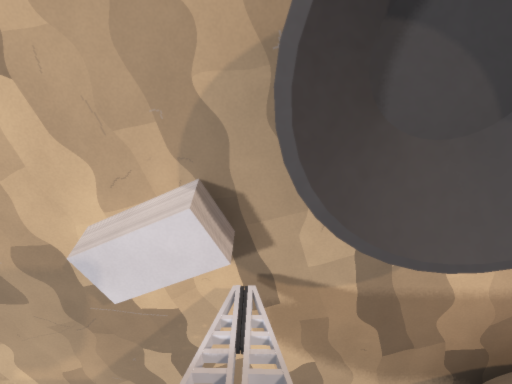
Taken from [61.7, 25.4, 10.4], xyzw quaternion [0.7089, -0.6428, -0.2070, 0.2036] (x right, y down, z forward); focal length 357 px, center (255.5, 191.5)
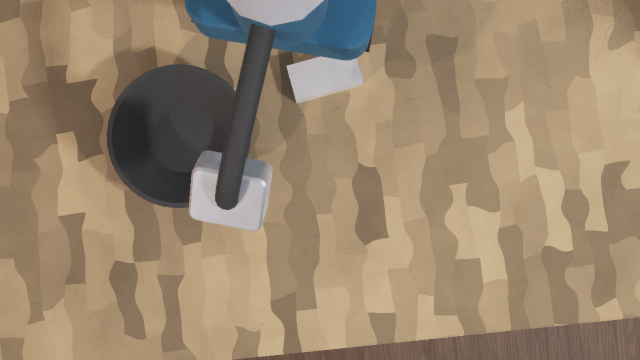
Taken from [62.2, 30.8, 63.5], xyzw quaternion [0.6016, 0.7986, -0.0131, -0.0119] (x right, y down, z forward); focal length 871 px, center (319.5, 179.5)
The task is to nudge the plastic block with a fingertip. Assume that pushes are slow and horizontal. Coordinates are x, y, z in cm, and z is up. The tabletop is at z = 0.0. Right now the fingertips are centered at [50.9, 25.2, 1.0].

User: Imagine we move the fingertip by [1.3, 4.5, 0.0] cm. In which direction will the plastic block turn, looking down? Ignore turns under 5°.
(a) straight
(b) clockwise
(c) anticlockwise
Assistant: b

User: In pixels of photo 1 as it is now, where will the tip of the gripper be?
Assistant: [124, 254]

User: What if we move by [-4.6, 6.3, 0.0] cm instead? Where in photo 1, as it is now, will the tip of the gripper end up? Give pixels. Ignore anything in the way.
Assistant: [98, 345]
